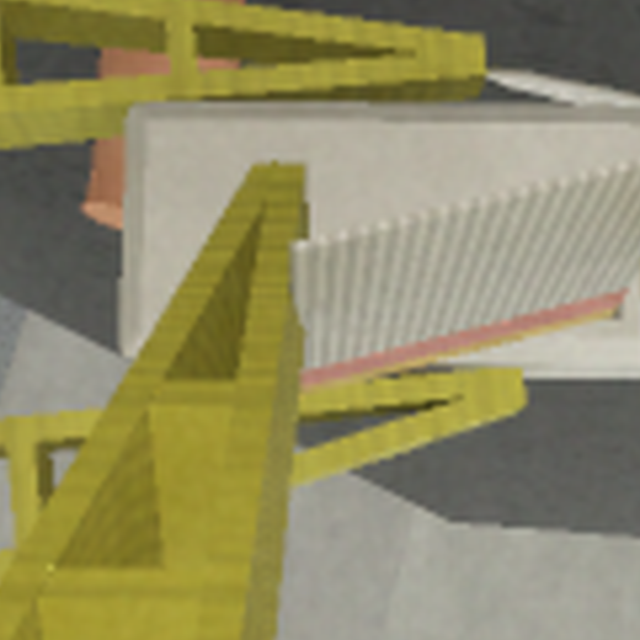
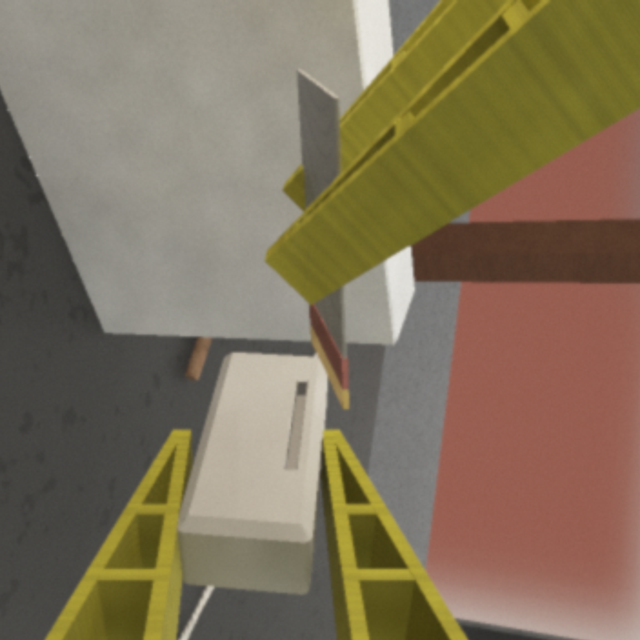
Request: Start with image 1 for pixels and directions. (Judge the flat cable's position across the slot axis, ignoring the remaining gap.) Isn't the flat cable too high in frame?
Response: No

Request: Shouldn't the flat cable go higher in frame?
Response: Yes

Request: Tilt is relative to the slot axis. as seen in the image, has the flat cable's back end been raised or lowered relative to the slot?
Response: it's been raised.

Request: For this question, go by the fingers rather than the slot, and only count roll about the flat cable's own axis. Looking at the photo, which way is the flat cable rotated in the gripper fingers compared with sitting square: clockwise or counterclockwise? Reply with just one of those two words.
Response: counterclockwise

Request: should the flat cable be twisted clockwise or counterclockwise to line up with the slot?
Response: clockwise

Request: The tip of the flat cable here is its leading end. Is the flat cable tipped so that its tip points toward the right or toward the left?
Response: Its tip points toward the left.

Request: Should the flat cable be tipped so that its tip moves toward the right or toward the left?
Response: Its tip should move toward the right.

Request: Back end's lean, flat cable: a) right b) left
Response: a
